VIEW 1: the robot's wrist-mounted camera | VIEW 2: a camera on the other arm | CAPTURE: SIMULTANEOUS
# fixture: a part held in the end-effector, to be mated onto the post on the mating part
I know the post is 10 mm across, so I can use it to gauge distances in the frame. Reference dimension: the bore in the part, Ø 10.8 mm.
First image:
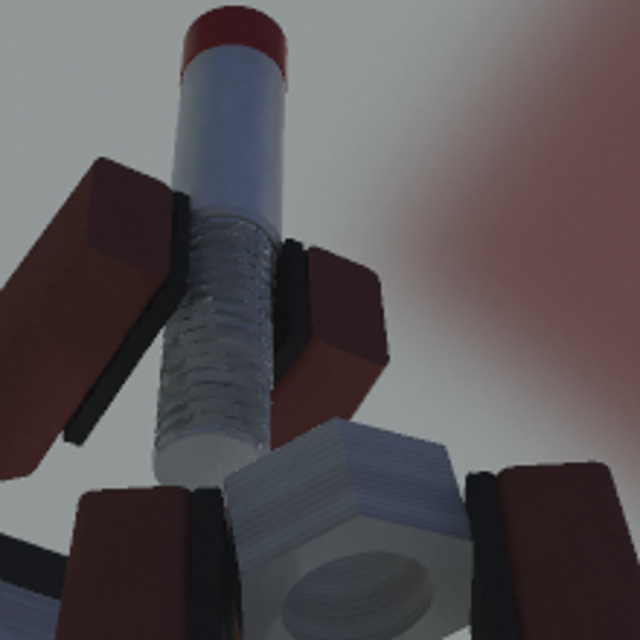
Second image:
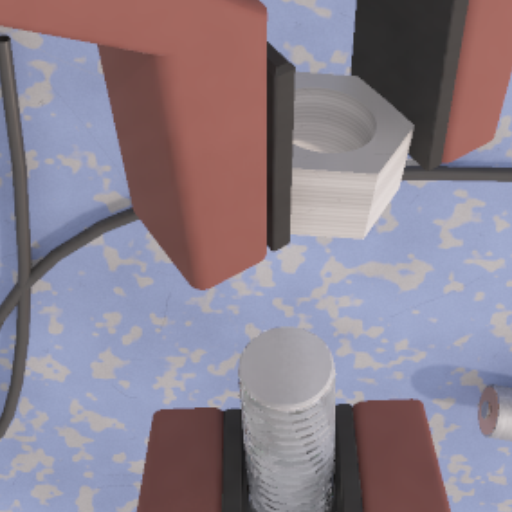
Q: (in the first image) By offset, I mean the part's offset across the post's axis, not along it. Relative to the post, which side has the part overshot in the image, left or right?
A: Right

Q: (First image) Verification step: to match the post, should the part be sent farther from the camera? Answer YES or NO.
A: YES

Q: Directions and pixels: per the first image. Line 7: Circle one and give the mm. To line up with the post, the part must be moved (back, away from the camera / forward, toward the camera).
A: Back, away from the camera, 10.9 mm

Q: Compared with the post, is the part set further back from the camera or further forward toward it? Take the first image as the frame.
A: Further forward

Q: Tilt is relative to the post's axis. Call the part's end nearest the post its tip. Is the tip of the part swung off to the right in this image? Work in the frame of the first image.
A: No.
